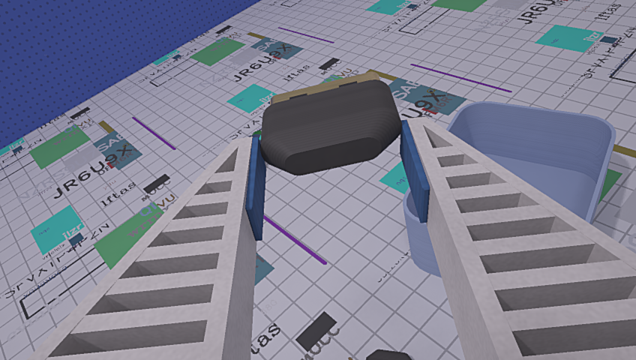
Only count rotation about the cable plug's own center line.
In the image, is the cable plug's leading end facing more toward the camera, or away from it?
Away

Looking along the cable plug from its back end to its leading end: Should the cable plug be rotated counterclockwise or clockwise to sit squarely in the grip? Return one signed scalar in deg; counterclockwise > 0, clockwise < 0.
-7
